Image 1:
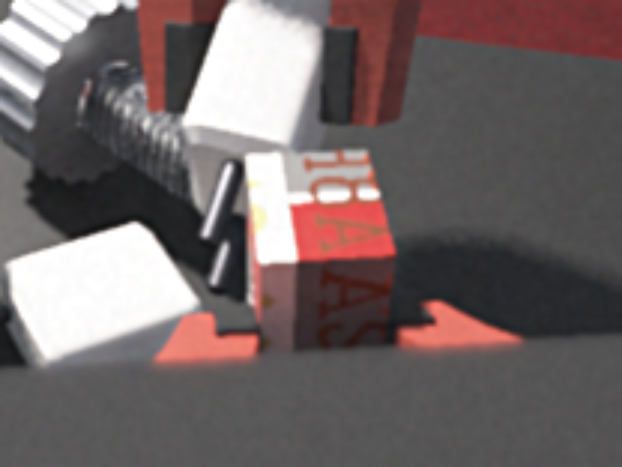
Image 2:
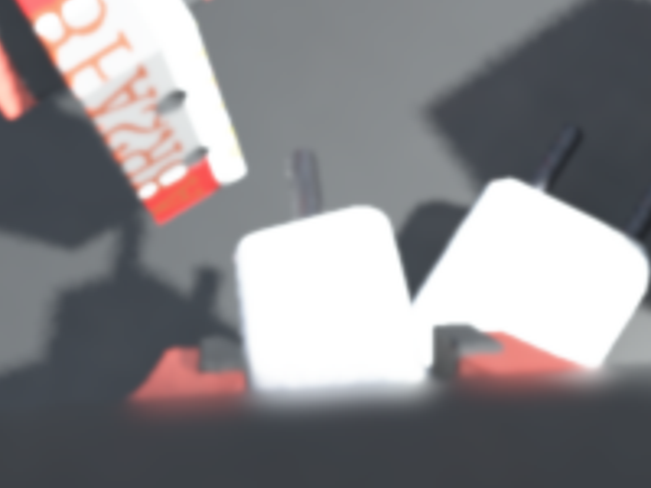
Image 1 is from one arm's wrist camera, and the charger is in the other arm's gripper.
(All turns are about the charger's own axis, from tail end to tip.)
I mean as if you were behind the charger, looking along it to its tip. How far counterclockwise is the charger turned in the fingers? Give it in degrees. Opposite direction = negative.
+15
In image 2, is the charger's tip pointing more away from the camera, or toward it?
Away
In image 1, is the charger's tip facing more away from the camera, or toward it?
Toward
